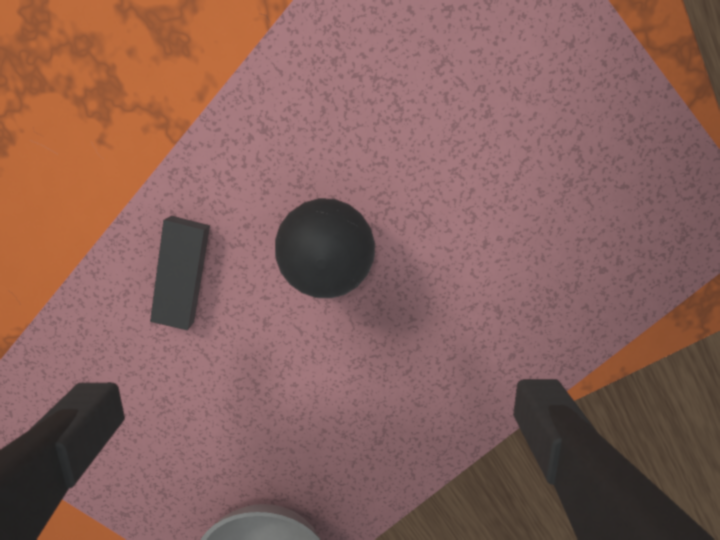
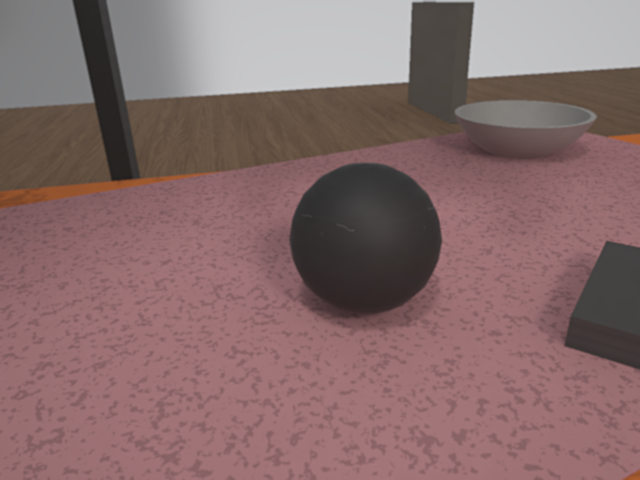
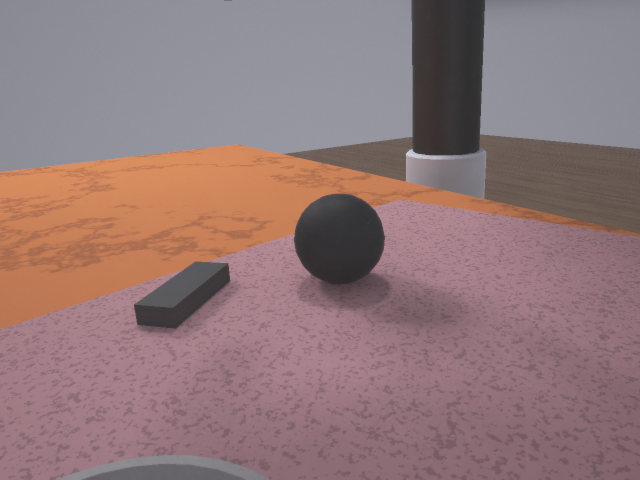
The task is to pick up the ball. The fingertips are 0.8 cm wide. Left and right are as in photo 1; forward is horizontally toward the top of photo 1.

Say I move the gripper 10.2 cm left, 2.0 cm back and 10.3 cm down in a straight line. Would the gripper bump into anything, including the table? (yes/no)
no
